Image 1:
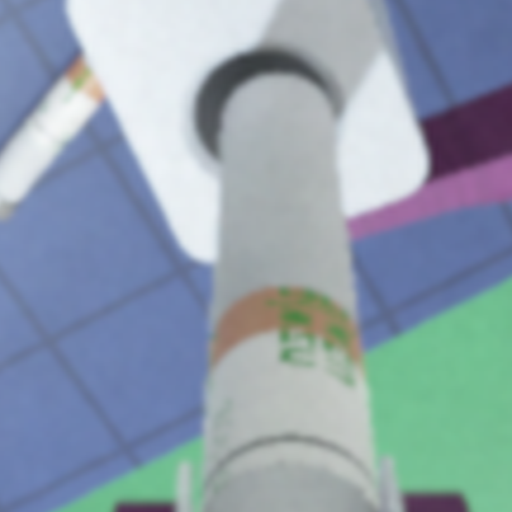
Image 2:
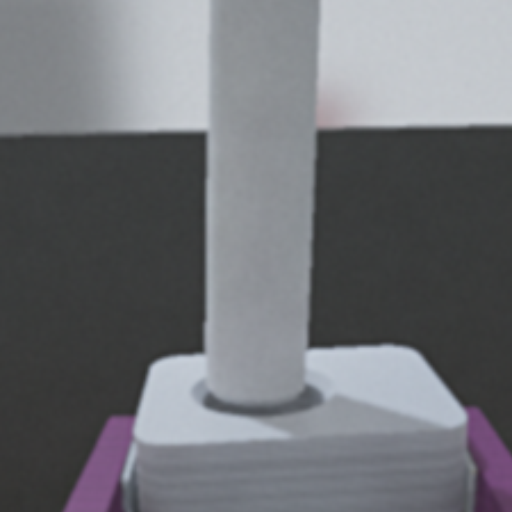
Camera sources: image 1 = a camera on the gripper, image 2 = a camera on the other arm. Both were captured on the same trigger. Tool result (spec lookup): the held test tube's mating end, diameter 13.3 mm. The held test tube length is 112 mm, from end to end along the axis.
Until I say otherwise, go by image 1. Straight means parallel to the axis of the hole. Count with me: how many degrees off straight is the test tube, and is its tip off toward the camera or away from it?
3 degrees, away from the camera.
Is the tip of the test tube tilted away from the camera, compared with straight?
Yes
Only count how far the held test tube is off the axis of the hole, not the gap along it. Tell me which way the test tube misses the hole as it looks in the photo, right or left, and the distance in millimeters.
Right, 1.7 millimeters
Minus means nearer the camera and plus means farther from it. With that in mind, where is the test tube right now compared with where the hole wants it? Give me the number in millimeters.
+0.6 mm
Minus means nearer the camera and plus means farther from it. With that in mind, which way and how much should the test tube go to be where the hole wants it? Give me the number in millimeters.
-0.6 mm
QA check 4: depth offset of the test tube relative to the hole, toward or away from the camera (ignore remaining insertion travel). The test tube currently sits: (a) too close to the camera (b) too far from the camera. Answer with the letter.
b
